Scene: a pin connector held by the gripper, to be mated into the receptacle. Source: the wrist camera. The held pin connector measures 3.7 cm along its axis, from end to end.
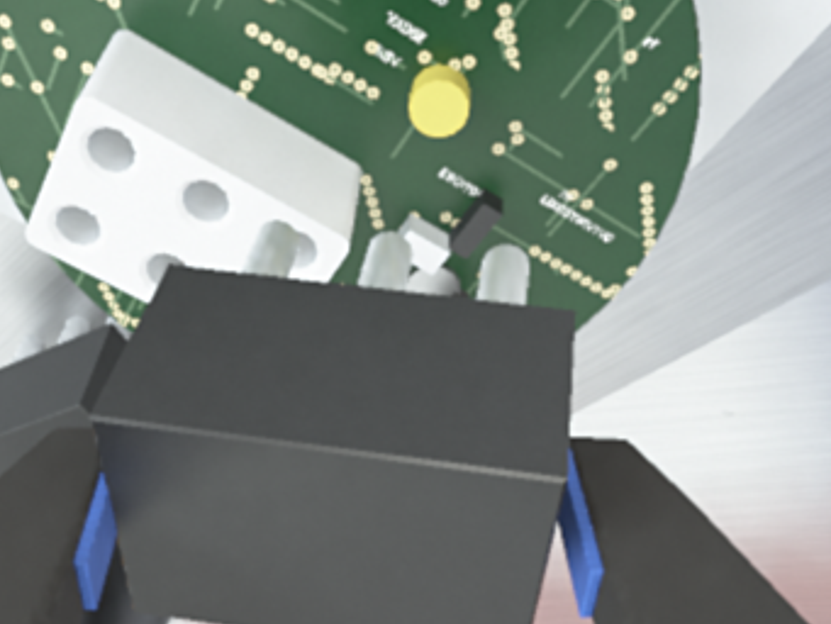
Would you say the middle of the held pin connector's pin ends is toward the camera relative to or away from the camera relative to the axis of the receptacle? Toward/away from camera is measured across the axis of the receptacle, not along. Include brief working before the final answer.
Leading end at [388, 299], receptacle at [185, 241]
Gap along the axis ≈ 14.0 mm
Pushed straight in, it lands at [397, 226]
Its miss has a component of 71.1 px toward the camera
Scale that way ≈ 7.05 px/mm
Offset = 71.1 / 7.05 = 10.1 mm
=> toward
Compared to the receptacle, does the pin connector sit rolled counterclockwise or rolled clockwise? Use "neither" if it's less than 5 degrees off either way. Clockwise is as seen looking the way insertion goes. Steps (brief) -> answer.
Across its leading end, its midline runs from [266, 285] to [514, 314]
Matched to the receptacle, that would run from [279, 233] to [490, 361]
So it's rolled about 29° counterclockwise
=> counterclockwise
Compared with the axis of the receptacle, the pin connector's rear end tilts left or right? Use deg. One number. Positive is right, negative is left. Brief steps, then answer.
Leading end at [388, 299]
30 mm back along its center line: [338, 494]
If it were straight, that would be at [362, 504]
The difference has a component of 26.2 px left
At about 11.07 px/mm, that's 26.2 / 11.07 = 2.4 mm
Its rear end leans asin(2.4 / 30) = 5° that way, so its leading end points right
=> -5
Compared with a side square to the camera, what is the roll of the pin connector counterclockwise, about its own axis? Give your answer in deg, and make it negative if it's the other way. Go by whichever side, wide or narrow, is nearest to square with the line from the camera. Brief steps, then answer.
Across its leading end, its midline runs from [266, 285] to [514, 314]
Square to the camera, that would run from [267, 268] to [509, 331]
So it's rolled about 10° counterclockwise
=> 10
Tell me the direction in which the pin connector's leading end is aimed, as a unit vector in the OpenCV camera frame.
[0.17, -0.72, 0.67]
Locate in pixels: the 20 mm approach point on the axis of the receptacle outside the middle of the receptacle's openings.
[147, 346]
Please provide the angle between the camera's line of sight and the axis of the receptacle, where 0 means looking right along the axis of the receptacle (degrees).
37
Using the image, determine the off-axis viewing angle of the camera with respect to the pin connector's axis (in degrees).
36
